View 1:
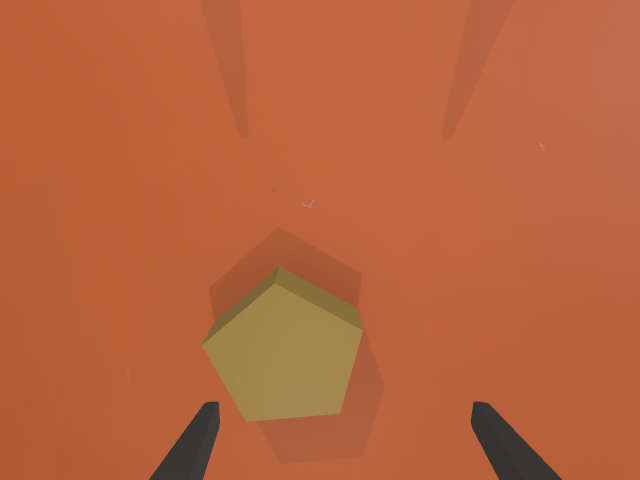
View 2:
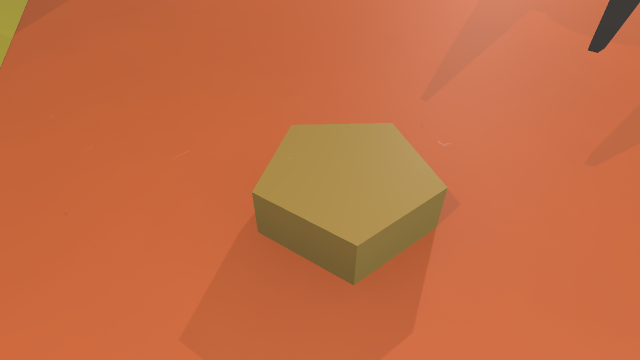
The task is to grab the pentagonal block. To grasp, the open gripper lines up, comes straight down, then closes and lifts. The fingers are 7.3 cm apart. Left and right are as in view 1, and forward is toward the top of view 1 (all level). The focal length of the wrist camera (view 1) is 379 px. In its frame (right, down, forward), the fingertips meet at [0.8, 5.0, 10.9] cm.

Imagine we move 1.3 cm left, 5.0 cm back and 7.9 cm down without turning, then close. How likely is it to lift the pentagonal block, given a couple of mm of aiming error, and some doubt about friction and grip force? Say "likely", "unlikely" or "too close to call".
too close to call

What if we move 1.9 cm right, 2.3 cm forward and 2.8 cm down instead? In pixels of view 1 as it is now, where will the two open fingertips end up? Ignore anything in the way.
[290, 296] and [501, 298]

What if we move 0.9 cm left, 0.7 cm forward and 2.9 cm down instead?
[212, 338] and [416, 339]

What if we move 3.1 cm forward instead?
[211, 313] and [484, 314]

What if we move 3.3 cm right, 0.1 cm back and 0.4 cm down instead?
[334, 403] and [575, 404]

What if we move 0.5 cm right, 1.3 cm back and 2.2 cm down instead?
[250, 399] and [456, 400]

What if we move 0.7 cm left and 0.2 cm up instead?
[190, 418] and [449, 418]
